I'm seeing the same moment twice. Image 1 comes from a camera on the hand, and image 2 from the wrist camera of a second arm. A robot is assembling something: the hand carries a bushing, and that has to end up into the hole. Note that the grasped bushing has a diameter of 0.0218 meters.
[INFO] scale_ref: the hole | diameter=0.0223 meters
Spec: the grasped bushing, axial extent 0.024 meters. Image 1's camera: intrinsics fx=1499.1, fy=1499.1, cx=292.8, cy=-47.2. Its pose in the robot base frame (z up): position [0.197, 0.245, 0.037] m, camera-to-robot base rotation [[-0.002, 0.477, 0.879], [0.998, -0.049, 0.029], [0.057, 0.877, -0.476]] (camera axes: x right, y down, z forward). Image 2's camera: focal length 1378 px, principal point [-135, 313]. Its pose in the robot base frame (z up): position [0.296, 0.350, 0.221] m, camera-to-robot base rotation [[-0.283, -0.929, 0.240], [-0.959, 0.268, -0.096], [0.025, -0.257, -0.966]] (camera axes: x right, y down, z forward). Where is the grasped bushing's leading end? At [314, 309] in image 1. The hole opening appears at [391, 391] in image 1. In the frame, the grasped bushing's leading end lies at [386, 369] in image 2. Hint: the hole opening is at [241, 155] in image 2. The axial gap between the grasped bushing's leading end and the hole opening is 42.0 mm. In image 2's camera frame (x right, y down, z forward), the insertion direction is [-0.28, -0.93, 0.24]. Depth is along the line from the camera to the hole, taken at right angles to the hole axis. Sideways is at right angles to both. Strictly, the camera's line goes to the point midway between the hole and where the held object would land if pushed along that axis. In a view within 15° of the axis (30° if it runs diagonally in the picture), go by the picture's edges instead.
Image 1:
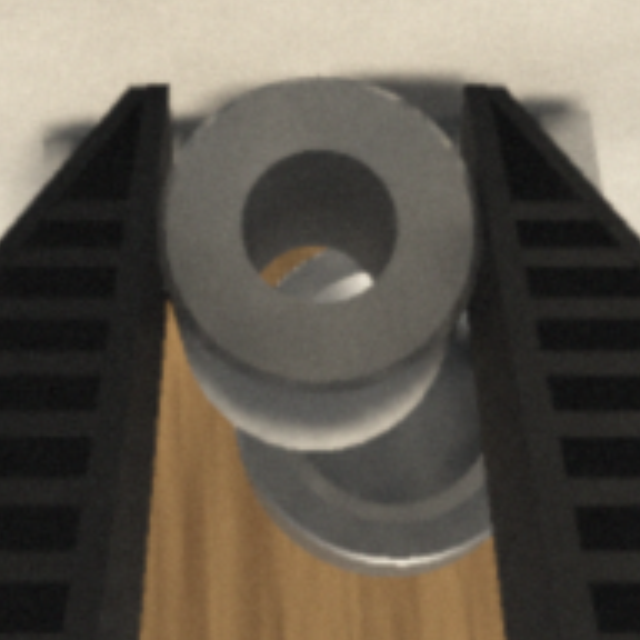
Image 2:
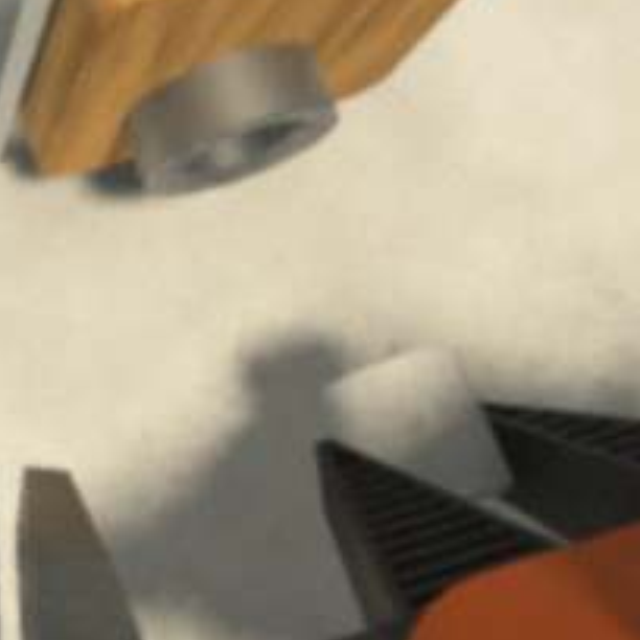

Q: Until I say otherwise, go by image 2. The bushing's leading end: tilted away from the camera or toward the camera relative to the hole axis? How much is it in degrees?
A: 1.5 deg away

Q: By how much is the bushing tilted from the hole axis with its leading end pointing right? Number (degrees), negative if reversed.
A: -0.7

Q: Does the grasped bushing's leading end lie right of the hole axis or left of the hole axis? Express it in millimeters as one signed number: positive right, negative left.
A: 9.1

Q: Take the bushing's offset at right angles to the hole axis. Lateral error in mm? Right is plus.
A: 9.1 mm
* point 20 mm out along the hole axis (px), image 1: [404, 345]
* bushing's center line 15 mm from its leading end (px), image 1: [317, 260]
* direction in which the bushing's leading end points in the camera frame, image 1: [0.00, 0.45, 0.89]
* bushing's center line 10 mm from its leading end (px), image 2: [410, 427]
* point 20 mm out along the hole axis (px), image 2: [283, 263]
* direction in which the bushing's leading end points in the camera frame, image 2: [-0.28, -0.92, 0.27]
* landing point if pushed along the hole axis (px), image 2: [294, 137]
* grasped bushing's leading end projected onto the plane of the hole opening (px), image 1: [308, 416]

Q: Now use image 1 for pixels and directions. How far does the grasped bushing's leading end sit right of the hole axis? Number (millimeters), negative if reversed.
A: -8.9

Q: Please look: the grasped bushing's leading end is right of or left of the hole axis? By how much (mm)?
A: 8.9 mm left
